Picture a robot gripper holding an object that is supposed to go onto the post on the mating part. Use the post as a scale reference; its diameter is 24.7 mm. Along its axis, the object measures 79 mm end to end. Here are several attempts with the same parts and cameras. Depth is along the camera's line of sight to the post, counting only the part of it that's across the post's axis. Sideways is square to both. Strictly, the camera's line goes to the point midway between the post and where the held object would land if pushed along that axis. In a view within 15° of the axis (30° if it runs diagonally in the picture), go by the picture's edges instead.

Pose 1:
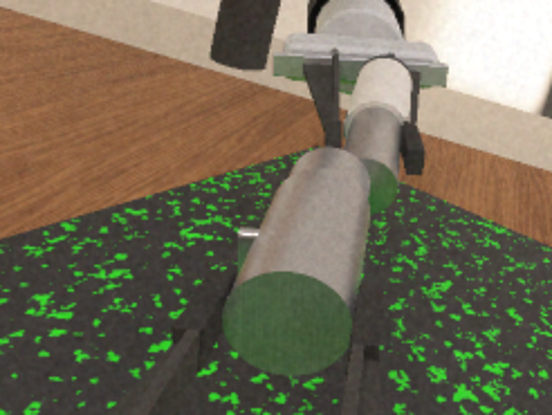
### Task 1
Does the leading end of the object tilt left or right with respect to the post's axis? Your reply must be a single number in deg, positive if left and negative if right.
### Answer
0
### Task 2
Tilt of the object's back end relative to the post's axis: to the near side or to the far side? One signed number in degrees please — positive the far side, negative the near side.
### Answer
0
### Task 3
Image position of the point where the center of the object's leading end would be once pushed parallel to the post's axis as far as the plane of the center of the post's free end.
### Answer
[330, 181]

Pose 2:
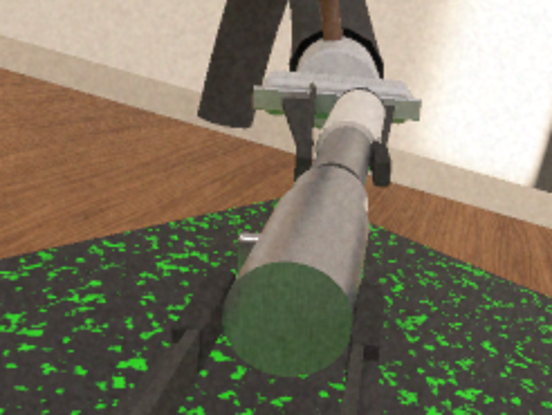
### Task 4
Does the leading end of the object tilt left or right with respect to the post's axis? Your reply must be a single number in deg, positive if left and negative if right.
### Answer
0
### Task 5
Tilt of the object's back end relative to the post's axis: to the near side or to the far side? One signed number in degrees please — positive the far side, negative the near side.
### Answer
0
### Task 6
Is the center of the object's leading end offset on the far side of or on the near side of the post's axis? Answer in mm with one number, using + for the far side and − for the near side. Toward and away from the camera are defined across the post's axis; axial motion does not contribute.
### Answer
0.0
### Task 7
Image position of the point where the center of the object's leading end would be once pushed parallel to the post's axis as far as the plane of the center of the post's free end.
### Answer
[332, 191]

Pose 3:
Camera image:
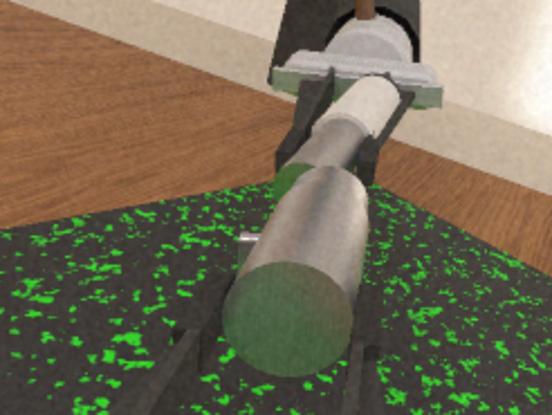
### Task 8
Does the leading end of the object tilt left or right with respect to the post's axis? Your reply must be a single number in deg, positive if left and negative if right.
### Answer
6
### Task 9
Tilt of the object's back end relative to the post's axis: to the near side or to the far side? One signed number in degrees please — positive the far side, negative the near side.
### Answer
-8
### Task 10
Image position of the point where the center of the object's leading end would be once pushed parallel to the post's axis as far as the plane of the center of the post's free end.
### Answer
[330, 199]

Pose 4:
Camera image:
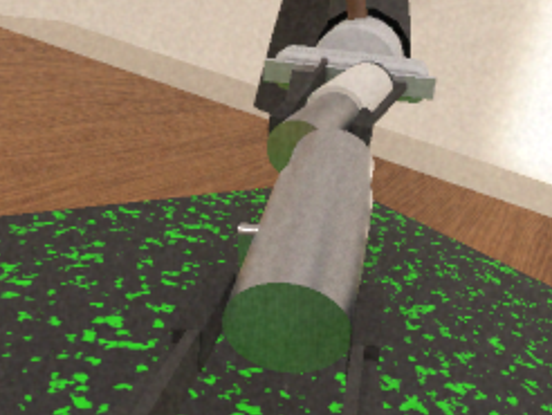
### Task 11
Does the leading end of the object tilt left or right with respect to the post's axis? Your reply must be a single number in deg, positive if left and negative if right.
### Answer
6
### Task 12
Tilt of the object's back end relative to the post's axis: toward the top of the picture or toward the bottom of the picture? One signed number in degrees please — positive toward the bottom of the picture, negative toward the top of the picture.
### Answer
16
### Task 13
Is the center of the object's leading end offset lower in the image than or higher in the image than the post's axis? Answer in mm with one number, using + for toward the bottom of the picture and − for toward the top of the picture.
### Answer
2.9
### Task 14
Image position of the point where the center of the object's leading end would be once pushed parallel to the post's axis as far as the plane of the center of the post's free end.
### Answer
[336, 159]

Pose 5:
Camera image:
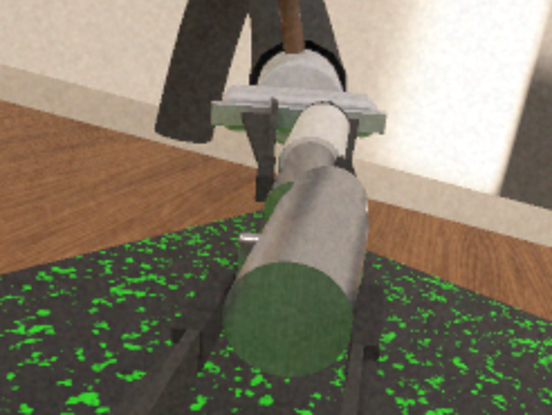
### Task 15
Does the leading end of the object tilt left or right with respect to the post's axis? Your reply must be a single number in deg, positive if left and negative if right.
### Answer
-3
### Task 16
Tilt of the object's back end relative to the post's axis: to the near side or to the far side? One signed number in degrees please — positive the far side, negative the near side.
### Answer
2
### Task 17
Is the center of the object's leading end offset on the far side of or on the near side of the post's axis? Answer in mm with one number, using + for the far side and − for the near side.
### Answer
-7.4
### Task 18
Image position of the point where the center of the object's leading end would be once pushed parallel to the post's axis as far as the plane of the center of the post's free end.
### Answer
[329, 200]

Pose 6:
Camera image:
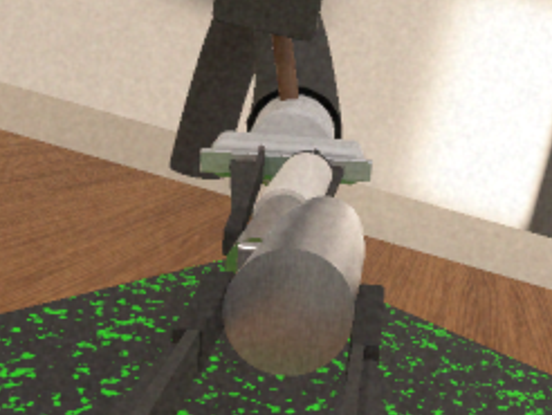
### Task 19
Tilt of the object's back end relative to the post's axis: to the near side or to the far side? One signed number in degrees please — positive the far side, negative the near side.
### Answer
-7
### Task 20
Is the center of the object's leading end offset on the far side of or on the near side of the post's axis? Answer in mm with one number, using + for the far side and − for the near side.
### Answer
-25.4
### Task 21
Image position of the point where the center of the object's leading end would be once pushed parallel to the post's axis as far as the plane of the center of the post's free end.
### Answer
[324, 230]

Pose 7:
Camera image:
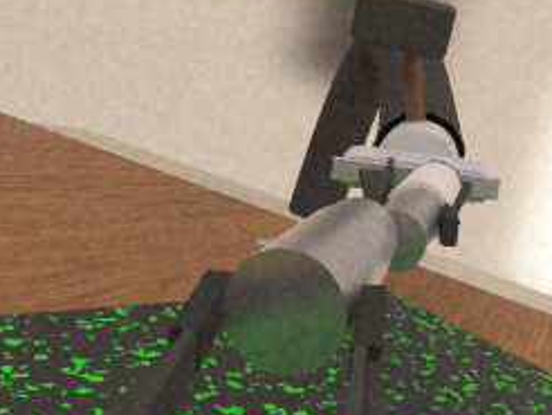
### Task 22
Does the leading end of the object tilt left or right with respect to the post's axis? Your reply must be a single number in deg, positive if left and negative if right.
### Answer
0
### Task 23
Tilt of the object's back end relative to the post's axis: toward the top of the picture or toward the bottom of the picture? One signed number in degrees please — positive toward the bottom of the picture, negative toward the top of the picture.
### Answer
0
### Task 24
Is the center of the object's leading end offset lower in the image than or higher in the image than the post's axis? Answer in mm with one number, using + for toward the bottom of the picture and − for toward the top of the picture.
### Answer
-2.3
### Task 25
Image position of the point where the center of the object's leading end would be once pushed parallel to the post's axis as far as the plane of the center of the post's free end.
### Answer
[360, 234]
